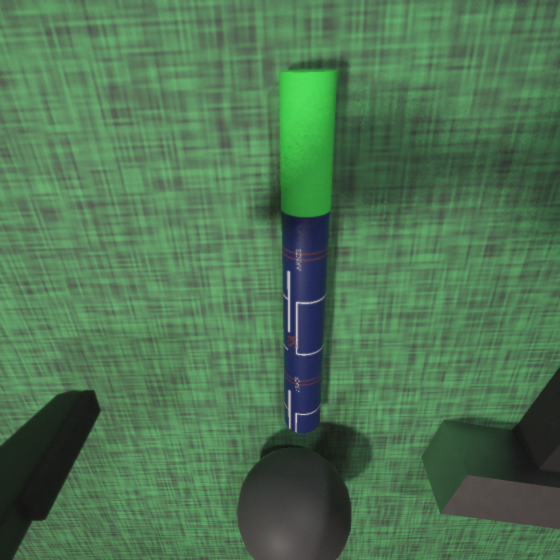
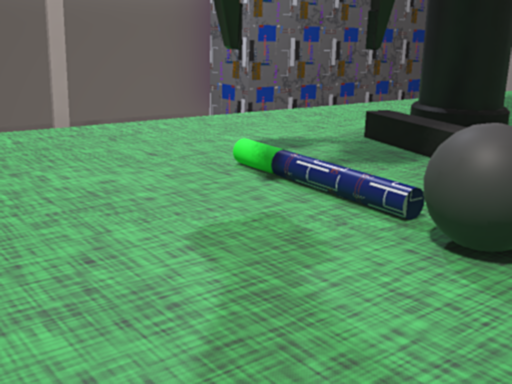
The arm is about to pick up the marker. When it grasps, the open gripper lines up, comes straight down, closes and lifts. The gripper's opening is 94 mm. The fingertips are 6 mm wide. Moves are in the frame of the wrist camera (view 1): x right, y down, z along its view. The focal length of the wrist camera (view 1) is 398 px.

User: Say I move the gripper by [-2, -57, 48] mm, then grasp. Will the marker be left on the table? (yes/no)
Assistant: no

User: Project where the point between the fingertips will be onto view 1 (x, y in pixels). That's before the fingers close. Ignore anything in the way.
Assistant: [305, 182]

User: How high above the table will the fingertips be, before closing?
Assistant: 6 mm
